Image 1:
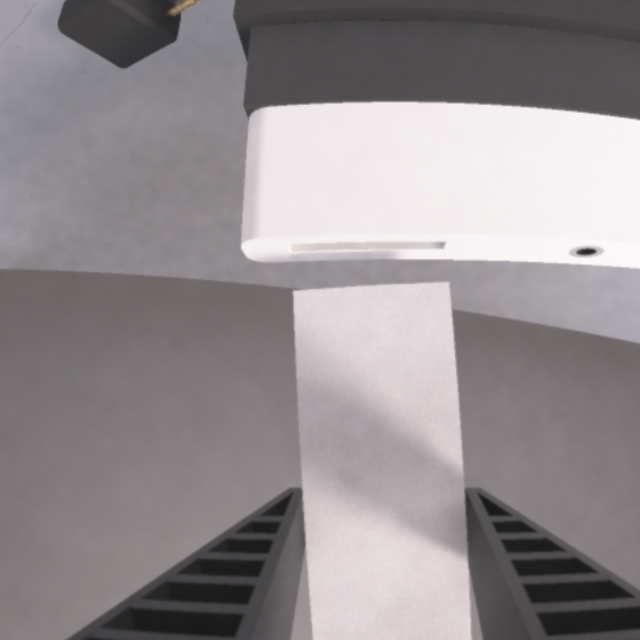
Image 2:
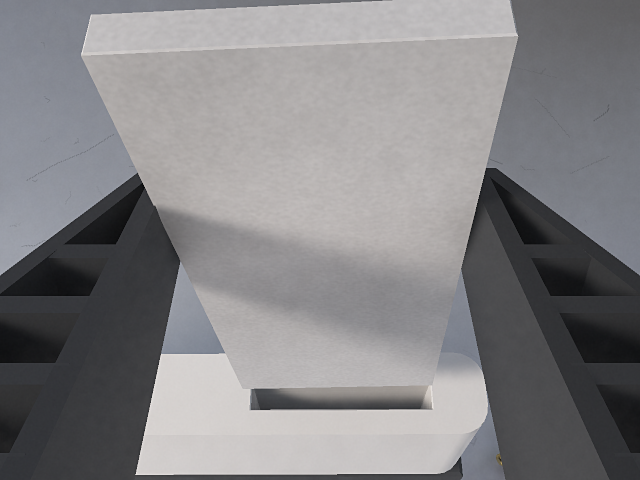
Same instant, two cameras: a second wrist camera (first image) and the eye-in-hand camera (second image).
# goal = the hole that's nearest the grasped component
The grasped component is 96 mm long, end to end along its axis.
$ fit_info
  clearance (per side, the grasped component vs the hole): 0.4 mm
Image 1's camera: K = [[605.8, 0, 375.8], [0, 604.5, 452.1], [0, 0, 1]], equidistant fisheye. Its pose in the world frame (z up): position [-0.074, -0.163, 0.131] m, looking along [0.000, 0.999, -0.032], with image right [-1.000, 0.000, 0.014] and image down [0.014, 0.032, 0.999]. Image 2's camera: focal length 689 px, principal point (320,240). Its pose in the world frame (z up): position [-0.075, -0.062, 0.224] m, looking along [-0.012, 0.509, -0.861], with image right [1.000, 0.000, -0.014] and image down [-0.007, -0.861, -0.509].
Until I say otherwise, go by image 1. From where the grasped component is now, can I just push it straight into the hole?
Not yet. Tilt the grasped component's tail end 3° to the left, pivoting on its leading end. Move the grasped component 0.001 m to the left and 0.001 m nearer to the camera. Then slide it straight in.

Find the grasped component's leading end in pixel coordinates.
(371,288)

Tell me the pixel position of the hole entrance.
(366,246)

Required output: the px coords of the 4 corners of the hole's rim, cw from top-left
(287,244), (445,242), (442,250), (290,252)

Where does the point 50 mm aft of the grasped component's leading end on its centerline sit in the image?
(383,481)

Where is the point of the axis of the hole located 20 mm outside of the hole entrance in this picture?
(367,318)

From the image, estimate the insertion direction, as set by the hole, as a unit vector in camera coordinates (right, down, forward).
[-0.01, -1.00, 0.03]

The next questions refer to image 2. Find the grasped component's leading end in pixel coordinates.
(336,375)

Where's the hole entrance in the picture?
(341,395)

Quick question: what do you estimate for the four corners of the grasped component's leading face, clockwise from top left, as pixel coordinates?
(244,364), (430,360), (432,385), (242,389)

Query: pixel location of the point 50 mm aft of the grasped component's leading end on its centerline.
(323,262)

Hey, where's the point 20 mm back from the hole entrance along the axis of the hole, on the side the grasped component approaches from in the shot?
(342,364)

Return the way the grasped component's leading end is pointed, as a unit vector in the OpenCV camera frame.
[0.06, 0.51, 0.86]

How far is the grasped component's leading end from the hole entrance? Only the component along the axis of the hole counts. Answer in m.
0.012 m

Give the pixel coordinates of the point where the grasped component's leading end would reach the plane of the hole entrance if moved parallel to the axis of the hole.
(336,392)

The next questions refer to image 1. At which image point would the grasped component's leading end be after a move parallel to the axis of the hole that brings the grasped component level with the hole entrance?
(370,247)
